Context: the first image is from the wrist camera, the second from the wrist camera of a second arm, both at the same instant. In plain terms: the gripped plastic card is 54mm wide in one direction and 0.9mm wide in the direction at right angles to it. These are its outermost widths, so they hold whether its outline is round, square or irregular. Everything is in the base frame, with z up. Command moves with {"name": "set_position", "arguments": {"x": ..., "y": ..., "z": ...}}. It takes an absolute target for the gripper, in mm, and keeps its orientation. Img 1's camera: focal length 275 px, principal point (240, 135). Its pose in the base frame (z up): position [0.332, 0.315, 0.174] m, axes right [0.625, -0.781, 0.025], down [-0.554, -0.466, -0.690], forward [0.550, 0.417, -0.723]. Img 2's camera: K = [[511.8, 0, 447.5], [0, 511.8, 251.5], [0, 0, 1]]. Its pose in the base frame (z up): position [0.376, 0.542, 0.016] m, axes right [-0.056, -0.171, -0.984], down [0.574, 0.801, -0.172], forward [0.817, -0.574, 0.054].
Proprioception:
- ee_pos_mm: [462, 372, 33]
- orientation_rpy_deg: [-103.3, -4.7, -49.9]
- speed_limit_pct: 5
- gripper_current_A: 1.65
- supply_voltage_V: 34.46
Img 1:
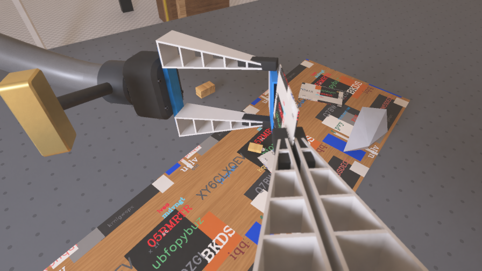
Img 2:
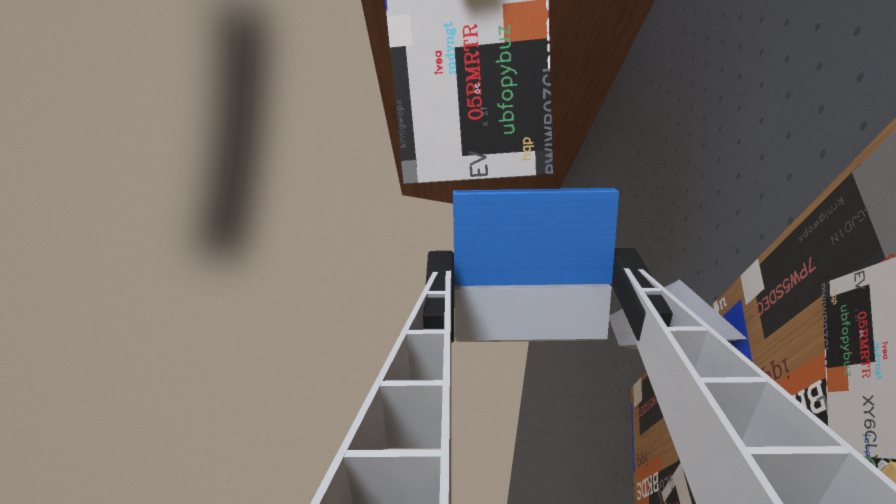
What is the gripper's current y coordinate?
372 mm

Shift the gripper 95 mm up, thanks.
{"name": "set_position", "arguments": {"x": 462, "y": 372, "z": 128}}
